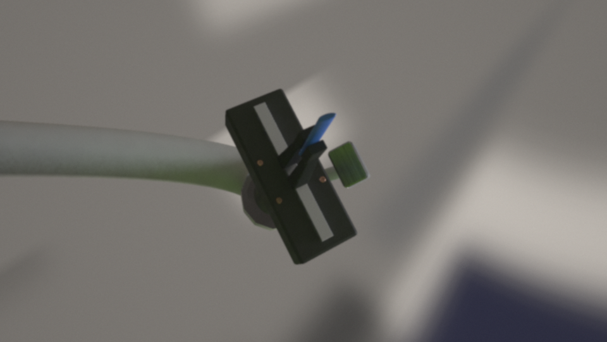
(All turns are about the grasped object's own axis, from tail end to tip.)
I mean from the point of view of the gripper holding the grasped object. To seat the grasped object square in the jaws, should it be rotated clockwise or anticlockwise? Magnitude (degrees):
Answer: 6 degrees clockwise

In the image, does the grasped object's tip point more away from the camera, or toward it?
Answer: toward
